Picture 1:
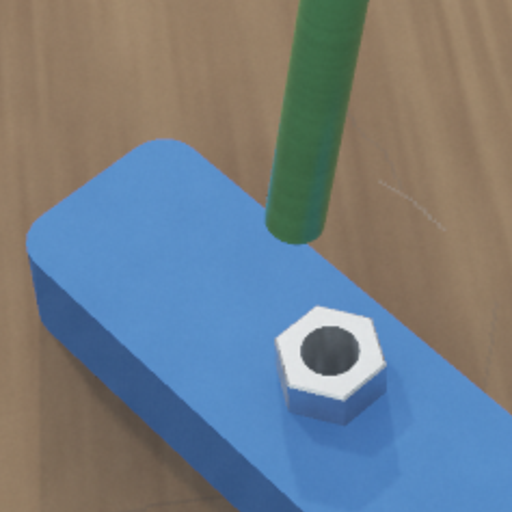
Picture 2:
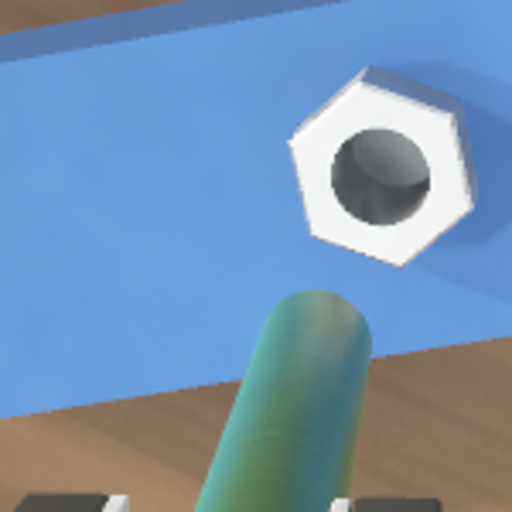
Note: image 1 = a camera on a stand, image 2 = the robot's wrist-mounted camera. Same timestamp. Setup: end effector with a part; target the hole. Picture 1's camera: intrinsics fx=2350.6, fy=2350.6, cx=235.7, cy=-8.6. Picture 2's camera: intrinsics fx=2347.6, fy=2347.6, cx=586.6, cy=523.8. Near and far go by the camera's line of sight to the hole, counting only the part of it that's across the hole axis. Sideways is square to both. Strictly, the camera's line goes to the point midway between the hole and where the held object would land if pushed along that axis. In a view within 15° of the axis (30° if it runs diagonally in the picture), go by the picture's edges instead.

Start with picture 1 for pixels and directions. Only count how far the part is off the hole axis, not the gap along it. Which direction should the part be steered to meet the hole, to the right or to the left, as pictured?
It should be steered to the right.
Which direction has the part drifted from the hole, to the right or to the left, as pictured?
It has drifted to the left.
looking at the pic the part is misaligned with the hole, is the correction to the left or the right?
to the right
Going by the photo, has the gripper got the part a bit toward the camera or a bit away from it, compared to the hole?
A bit toward the camera, 1.4 mm.
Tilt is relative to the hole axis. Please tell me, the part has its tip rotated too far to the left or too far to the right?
Too far to the left.
